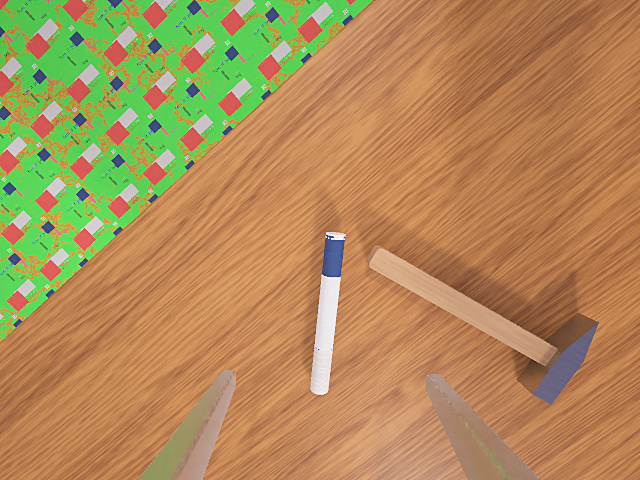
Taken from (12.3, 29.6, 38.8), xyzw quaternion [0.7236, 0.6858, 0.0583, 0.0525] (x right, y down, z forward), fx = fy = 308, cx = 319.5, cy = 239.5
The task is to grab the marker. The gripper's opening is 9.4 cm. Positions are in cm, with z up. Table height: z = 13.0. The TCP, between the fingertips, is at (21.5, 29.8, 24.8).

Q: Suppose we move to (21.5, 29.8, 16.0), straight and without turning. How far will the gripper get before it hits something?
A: All the way

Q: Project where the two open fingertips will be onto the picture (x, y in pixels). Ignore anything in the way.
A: (265, 309) and (386, 312)

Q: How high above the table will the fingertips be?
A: 3.0 cm
